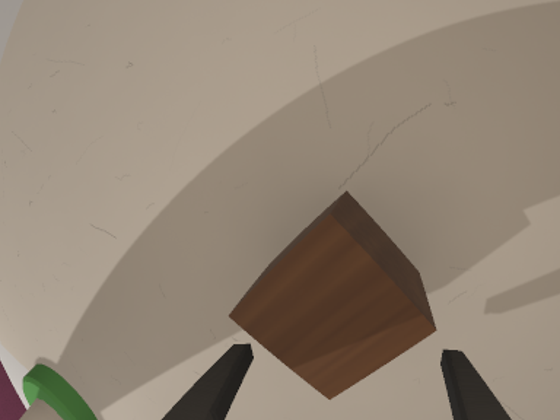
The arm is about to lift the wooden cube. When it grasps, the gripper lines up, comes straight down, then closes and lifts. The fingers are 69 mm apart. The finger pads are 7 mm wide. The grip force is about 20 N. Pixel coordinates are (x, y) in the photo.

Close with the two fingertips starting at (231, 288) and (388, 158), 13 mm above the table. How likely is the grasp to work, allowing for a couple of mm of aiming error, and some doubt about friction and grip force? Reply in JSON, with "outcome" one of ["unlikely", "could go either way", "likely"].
{"outcome": "could go either way"}
